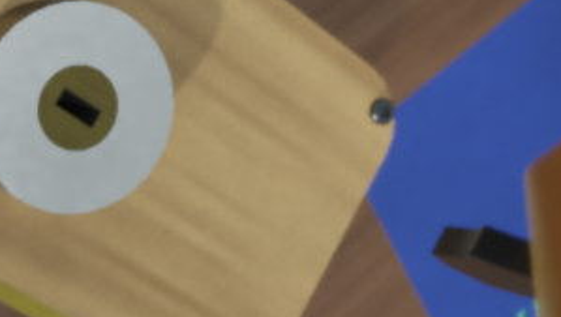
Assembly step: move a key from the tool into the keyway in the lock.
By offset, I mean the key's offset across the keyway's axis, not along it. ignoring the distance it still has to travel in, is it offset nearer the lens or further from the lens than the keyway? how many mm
nearer the lens, 1 mm

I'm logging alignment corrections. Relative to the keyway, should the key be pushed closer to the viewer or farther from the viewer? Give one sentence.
It should be pushed farther from the viewer.

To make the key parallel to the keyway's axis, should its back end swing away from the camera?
Yes

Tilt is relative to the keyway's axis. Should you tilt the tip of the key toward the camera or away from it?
toward

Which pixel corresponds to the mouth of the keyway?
(78, 107)

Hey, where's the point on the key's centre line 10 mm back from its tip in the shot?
(525, 265)

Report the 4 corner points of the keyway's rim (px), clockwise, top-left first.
(64, 86), (102, 111), (91, 128), (54, 104)

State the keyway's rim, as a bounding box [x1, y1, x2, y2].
[54, 86, 102, 128]

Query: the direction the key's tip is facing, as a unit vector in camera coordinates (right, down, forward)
[-0.40, 0.00, 0.91]

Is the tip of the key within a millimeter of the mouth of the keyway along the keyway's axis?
No

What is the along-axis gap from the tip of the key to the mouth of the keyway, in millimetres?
84

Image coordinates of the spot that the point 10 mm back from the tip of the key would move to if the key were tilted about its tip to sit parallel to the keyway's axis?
(532, 273)

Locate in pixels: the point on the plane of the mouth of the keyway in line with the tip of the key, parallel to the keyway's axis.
(65, 124)
